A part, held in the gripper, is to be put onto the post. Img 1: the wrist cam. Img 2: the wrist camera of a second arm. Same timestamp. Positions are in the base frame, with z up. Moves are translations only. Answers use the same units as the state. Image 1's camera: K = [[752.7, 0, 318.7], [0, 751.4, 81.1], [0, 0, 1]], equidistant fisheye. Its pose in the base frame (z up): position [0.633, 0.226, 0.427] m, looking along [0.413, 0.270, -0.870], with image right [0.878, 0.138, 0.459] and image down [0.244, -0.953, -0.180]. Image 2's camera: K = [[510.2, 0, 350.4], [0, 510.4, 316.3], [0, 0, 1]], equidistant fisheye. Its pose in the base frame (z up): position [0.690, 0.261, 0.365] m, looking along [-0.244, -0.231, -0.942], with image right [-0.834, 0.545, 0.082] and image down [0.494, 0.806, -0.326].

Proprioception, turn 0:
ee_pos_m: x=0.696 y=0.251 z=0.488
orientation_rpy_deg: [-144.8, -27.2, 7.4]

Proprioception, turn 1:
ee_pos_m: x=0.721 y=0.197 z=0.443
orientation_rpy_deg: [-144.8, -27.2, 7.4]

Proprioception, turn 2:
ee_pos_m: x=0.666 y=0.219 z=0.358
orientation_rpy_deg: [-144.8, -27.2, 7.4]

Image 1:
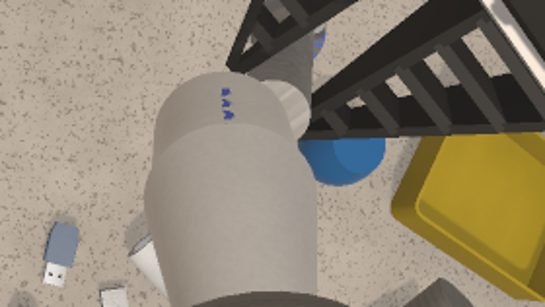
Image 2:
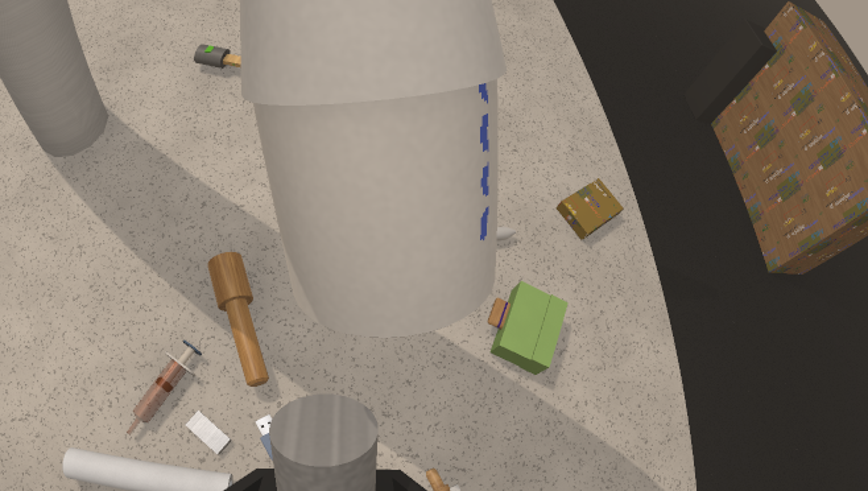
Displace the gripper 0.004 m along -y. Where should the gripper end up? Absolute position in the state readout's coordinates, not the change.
x=0.666 y=0.215 z=0.358
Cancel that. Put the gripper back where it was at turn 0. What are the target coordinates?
x=0.696 y=0.251 z=0.488
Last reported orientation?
[-144.8, -27.2, 7.4]
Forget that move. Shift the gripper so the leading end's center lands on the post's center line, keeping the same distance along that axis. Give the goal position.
x=0.674 y=0.216 z=0.359
